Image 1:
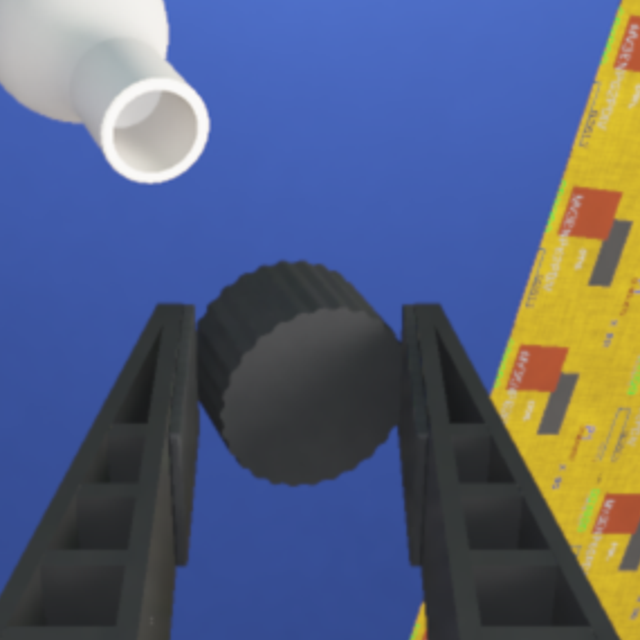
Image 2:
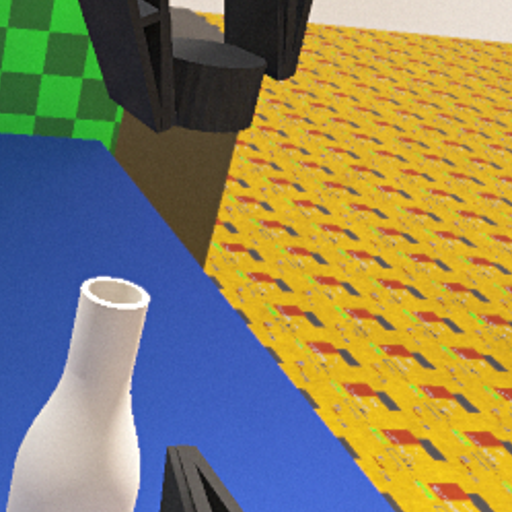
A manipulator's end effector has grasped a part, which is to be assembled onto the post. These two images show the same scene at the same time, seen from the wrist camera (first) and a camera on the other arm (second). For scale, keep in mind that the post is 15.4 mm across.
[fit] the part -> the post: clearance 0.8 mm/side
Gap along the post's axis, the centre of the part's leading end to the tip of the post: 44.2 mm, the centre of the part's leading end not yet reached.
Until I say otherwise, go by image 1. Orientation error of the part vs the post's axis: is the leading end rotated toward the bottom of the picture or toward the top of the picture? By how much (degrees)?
1° down
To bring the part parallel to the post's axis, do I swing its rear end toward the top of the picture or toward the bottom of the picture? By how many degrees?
1° down
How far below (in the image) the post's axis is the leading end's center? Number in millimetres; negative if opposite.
11
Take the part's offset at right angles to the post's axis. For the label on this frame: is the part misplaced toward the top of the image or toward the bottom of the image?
Bottom
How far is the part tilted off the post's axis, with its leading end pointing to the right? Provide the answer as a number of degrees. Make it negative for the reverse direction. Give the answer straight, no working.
0
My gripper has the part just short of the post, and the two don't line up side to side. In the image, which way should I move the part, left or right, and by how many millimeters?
Left, 2 mm
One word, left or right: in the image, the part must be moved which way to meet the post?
left
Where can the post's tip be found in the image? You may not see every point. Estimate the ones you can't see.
(155, 131)
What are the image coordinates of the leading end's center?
(279, 347)
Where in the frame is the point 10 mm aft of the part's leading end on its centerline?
(310, 388)
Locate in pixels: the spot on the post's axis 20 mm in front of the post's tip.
(199, 187)
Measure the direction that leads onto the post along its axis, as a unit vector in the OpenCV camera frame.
[-0.36, -0.40, 0.84]
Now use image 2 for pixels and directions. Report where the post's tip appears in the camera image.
(115, 292)
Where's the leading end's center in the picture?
(194, 114)
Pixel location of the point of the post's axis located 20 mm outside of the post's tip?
(133, 208)
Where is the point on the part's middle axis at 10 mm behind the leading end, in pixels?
(205, 64)
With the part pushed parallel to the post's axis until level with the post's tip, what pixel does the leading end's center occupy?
(148, 313)
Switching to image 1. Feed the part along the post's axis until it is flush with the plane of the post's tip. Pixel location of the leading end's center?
(171, 200)
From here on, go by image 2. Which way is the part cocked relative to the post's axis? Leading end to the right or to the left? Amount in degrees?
1° right
